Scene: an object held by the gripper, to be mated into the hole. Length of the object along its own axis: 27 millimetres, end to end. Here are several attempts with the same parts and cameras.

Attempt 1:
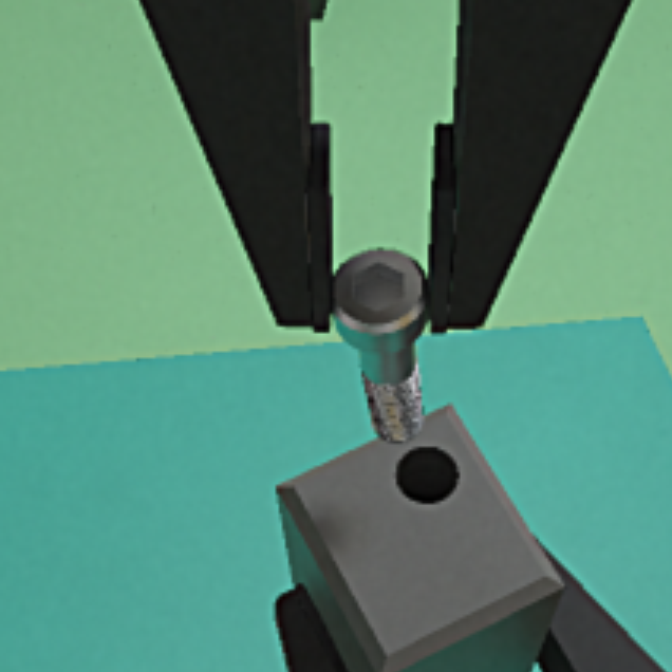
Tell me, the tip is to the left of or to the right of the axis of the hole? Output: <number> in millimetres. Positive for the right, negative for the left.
-4
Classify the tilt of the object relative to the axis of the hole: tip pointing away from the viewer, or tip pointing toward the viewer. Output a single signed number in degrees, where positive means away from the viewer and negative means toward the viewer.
0.4
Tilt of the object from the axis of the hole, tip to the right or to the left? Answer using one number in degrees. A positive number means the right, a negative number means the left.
4.5
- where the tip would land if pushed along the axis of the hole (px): (396, 463)
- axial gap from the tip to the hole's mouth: 11 mm

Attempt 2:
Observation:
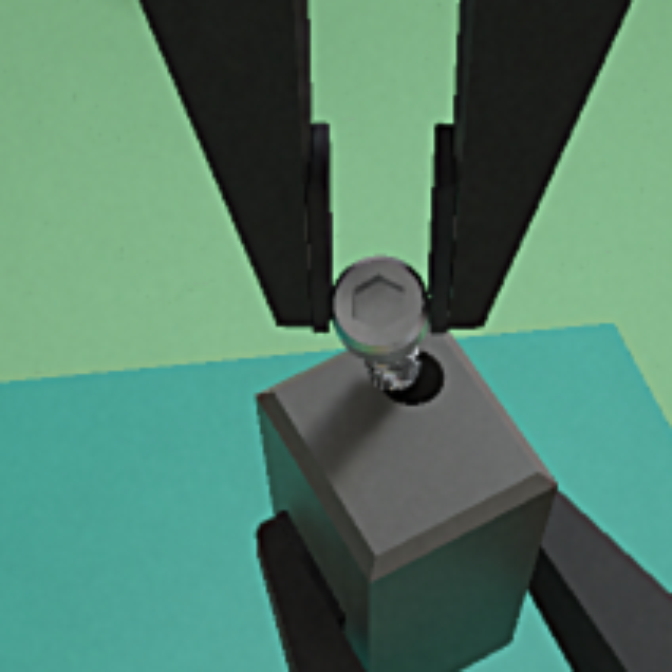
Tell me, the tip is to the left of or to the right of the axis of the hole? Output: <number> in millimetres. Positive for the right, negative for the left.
-2
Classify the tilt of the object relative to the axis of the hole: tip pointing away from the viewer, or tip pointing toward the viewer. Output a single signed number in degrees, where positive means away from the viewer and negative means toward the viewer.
19.8
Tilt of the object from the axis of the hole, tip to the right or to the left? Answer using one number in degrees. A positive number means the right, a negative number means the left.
3.1
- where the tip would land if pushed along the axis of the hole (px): (393, 377)
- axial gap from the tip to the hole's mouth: 3 mm

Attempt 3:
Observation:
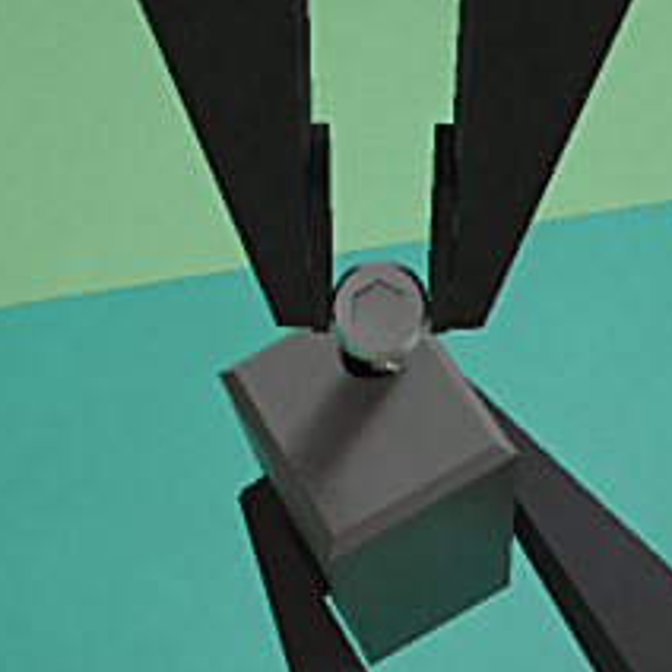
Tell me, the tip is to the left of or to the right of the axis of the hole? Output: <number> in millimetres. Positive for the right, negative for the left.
2
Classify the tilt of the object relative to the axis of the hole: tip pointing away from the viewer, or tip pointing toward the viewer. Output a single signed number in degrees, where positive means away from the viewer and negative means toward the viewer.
19.5
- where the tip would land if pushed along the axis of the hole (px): (390, 351)
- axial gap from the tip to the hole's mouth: 1 mm
